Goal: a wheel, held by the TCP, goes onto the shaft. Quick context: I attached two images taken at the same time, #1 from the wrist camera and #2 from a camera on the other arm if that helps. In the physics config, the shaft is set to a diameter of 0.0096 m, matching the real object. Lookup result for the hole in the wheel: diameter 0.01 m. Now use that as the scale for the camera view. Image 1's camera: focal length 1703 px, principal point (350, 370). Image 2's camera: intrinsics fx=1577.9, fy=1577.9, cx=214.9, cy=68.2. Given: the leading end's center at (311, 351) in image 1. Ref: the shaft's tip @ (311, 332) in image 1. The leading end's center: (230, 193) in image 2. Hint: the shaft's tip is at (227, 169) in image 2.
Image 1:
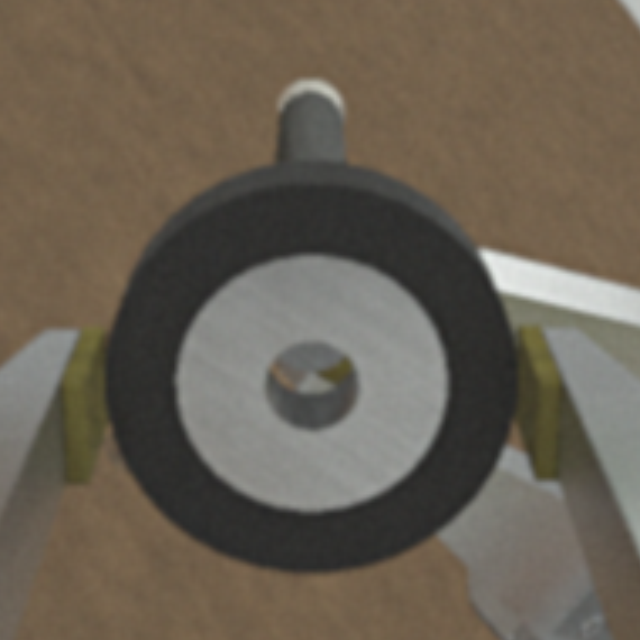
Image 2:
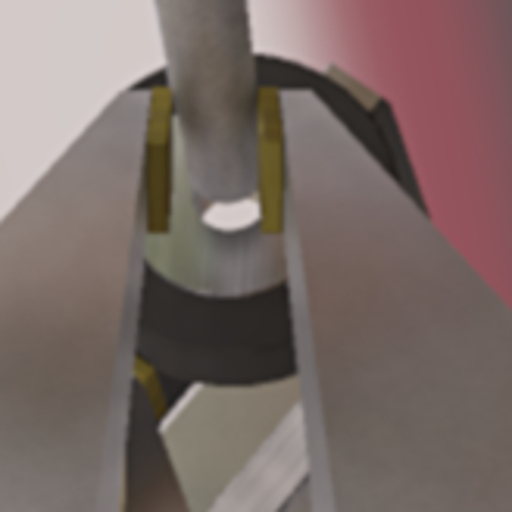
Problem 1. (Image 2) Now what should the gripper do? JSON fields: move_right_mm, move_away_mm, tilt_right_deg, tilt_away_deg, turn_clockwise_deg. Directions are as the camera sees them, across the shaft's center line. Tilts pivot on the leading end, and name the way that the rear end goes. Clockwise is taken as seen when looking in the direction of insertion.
{"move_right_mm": 0.1, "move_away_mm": -0.1, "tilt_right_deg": 0, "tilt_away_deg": 0, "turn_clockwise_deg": 0}
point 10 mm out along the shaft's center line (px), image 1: (311, 360)
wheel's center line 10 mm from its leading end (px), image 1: (312, 381)
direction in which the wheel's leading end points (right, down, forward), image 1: [-0.03, -0.33, 0.94]
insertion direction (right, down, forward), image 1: [-0.02, -0.33, 0.94]
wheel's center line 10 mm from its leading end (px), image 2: (235, 226)
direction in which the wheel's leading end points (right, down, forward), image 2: [-0.07, -0.51, -0.86]
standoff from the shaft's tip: 7 mm
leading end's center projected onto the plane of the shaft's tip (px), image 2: (226, 168)
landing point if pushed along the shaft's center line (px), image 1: (311, 331)
